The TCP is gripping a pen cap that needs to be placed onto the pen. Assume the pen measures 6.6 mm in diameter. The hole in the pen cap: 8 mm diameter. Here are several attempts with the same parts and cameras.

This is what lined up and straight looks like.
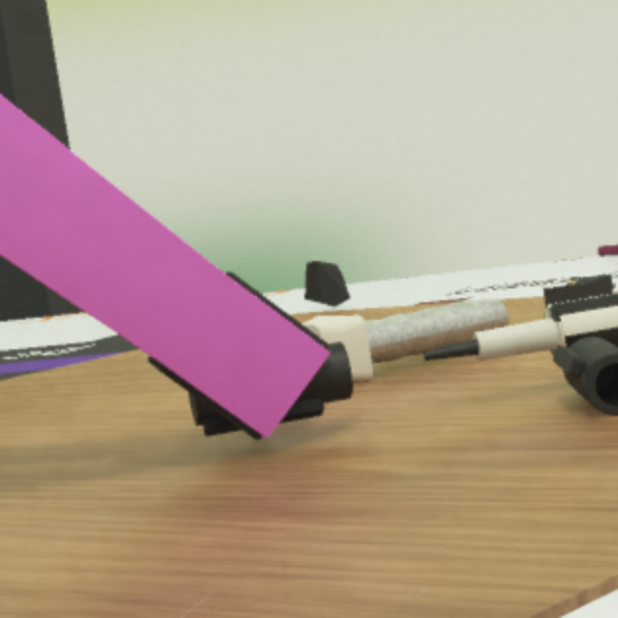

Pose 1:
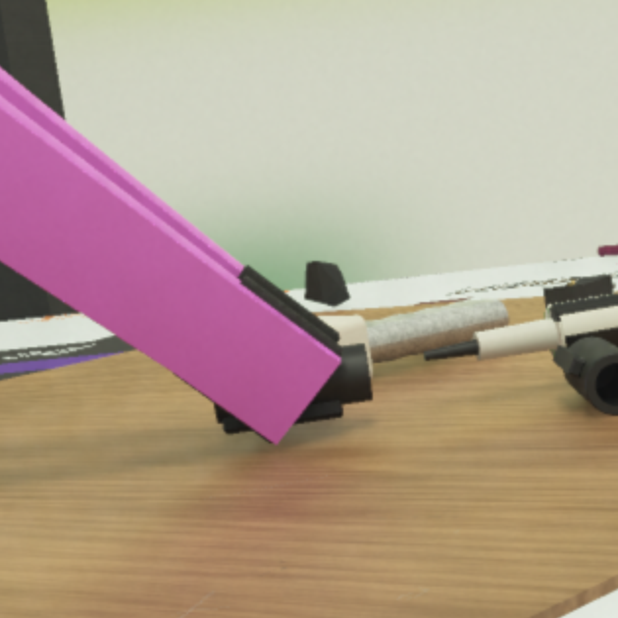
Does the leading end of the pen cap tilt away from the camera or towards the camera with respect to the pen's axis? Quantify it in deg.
towards, 10°
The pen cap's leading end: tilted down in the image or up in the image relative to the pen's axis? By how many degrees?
down, 1°
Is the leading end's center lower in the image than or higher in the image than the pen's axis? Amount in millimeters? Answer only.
lower, 1 mm
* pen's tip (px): (424, 356)

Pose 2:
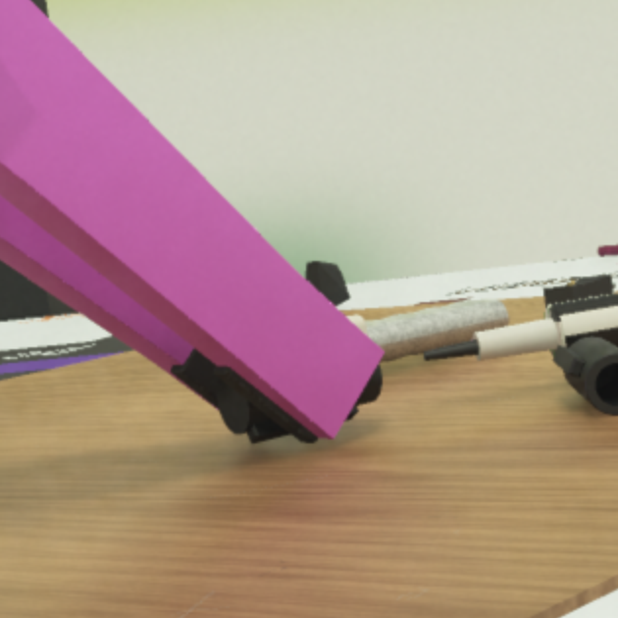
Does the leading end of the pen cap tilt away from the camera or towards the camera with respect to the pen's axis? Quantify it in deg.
away, 22°
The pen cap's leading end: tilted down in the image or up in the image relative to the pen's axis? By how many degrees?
up, 2°
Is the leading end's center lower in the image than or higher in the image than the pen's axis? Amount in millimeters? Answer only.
lower, 1 mm
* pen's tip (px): (424, 356)

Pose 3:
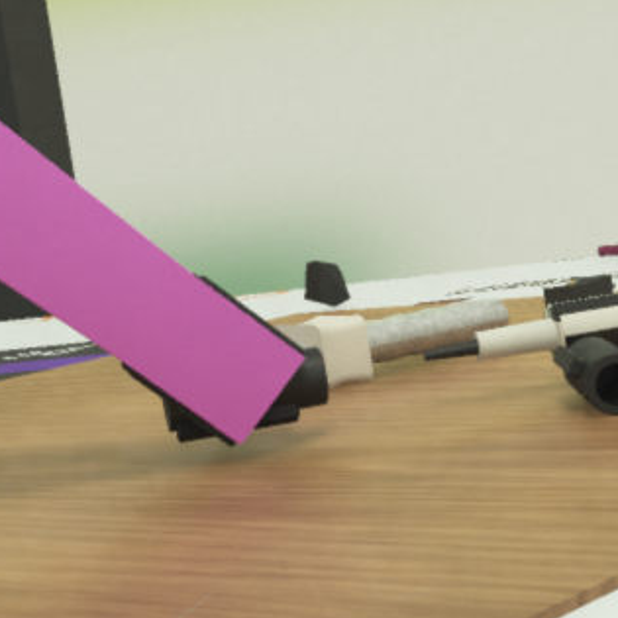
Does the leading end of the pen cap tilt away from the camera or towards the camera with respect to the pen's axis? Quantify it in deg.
0°
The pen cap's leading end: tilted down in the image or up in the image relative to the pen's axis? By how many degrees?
0°
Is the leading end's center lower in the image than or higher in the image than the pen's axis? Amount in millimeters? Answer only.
0 mm
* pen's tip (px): (424, 356)

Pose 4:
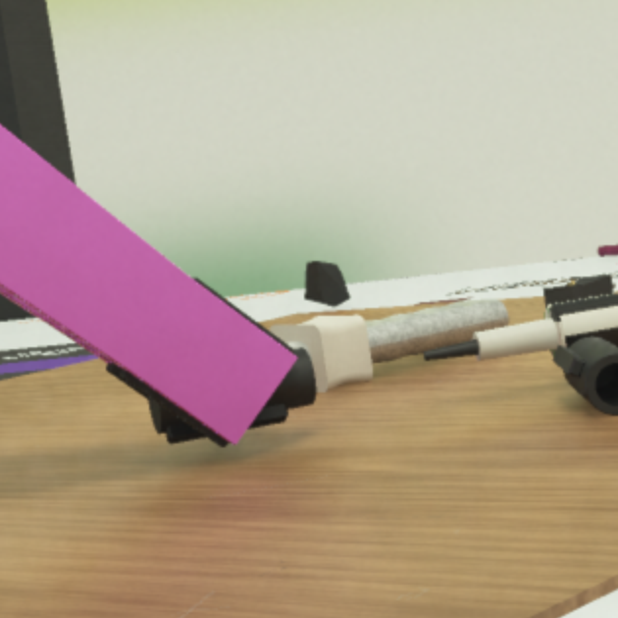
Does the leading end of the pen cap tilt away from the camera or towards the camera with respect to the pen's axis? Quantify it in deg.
away, 5°
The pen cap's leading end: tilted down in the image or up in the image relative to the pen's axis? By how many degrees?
up, 1°
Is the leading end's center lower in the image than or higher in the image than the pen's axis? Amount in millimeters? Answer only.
0 mm
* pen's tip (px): (424, 356)

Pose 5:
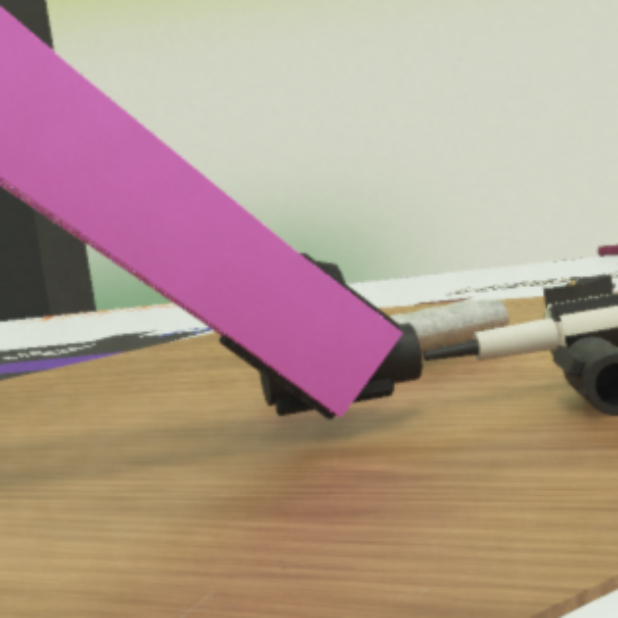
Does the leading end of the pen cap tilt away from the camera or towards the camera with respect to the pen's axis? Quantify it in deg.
0°
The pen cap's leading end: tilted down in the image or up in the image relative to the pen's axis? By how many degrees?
0°
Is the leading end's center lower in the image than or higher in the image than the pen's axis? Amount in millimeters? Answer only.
higher, 1 mm
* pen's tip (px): (424, 356)

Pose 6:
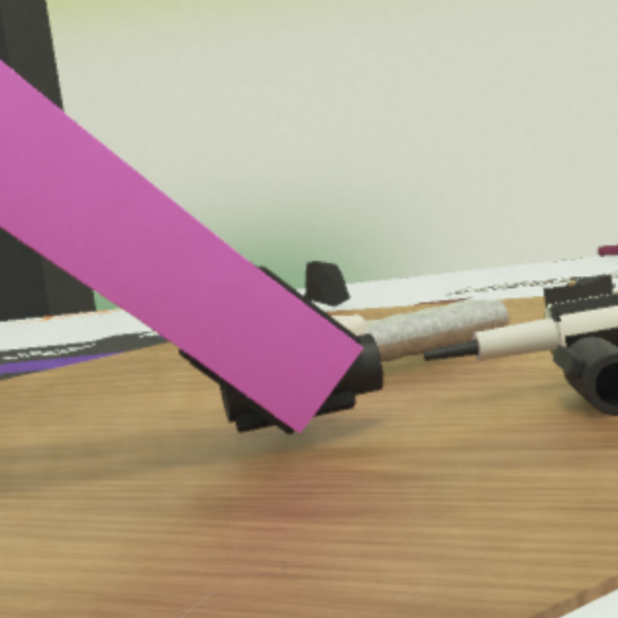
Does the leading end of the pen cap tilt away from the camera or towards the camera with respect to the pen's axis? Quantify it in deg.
towards, 2°
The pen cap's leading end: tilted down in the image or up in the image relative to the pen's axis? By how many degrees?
up, 2°
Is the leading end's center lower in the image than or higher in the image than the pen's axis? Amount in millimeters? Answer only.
higher, 1 mm
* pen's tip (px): (424, 356)

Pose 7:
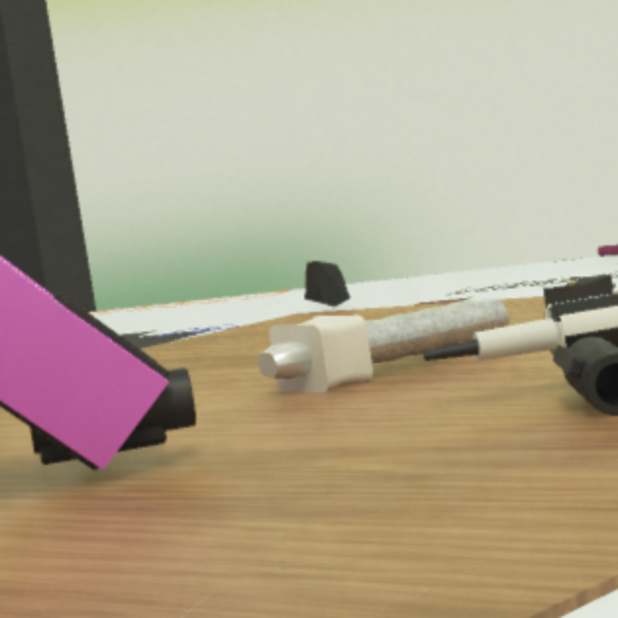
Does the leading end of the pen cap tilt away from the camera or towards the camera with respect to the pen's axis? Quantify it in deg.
towards, 1°
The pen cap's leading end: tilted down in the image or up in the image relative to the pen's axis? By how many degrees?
0°
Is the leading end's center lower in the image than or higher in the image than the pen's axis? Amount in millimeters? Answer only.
0 mm
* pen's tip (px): (424, 356)
